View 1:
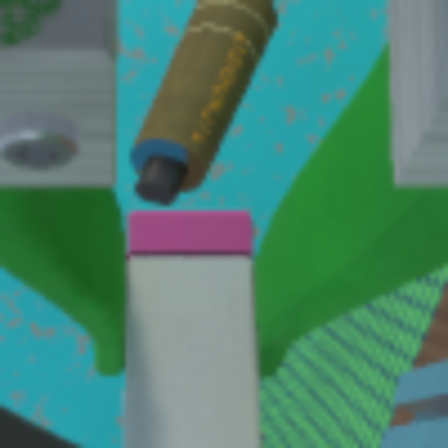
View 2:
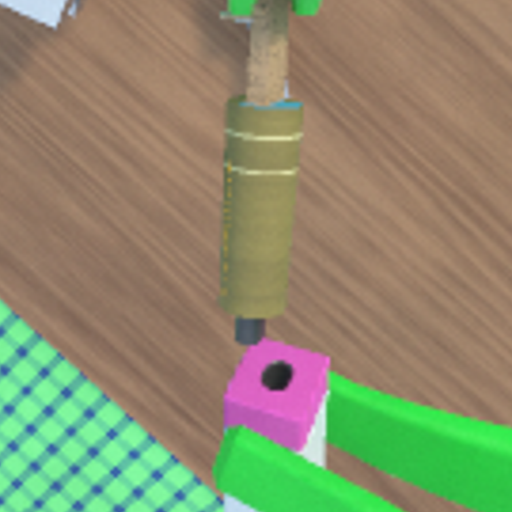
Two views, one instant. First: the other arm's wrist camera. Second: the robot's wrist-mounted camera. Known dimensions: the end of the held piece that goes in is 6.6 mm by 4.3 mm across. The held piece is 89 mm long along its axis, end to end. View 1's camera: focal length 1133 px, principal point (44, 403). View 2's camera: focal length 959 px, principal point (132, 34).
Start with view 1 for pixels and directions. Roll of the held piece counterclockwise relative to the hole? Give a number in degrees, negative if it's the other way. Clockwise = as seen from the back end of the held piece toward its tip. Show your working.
Across its tip, its midline runs from (133, 189) to (175, 199)
Matched to the hole, that would run from (133, 188) to (175, 200)
So it's rolled about 2° clockwise
Final answer: -2
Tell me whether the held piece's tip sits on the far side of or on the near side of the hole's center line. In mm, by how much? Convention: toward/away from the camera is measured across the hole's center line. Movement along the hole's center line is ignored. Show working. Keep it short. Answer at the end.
View 1: tip at (154, 194), hole at (186, 240)
View 2: tip at (249, 338), hole at (277, 375)
Let g be the gap along the axis, d the offset away from view 1's camera, and s the offset to the right in view 1
s ≈ -4.6 mm
In view 1 it looks 6.8 mm out along the axis: 0.82 g - 0.57 d - 0.01 s = 6.8
In view 2 it looks -4.8 mm across the axis (right is positive): -0.94 d + 0.33 s = -4.8
Solving: g = 10.7 mm, d = 3.5 mm
Final answer: far side, 3.5 mm
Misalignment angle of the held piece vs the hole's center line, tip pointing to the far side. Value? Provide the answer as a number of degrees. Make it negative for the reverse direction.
-4
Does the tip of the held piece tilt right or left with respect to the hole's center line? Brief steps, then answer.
Tip at (154, 194)
30 mm back along its center line: (217, 56)
If it were straight, that would be at (154, 41)
The difference has a component of 62.2 px right
At about 6.33 px/mm, that's 62.2 / 6.33 = 9.8 mm
Its back end leans asin(9.8 / 30) = 19° that way, so its tip points left
Final answer: left
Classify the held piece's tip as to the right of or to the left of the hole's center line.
left
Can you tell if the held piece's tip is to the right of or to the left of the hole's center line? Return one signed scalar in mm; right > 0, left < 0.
-4.6
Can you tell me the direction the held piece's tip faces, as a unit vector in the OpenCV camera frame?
[-0.38, 0.81, -0.44]
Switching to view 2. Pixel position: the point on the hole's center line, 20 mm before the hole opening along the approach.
(279, 283)
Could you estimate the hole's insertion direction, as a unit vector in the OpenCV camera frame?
[0.04, 0.91, 0.41]
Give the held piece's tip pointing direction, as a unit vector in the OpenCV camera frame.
[-0.05, 0.99, 0.09]
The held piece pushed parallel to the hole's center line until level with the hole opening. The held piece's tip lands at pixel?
(249, 386)
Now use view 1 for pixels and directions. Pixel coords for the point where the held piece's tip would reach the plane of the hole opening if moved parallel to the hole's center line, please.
(154, 254)
